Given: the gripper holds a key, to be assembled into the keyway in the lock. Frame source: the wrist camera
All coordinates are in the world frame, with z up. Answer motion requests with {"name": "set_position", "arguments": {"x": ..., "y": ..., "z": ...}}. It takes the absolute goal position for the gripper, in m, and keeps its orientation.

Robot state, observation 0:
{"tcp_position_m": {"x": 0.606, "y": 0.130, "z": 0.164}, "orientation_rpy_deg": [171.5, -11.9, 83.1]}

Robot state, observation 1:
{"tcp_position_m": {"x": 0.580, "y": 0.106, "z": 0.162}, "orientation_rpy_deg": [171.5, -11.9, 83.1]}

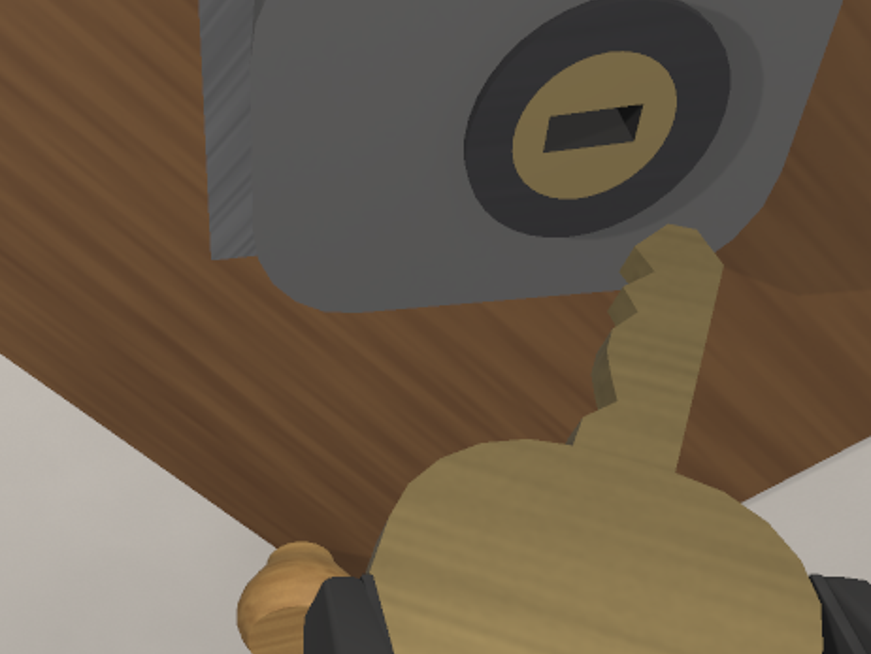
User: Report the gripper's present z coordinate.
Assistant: 0.162
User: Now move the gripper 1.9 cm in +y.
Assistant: {"name": "set_position", "arguments": {"x": 0.580, "y": 0.125, "z": 0.162}}
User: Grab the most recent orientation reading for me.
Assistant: [171.5, -11.9, 83.1]
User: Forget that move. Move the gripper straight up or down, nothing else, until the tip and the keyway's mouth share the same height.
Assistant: {"name": "set_position", "arguments": {"x": 0.580, "y": 0.106, "z": 0.143}}
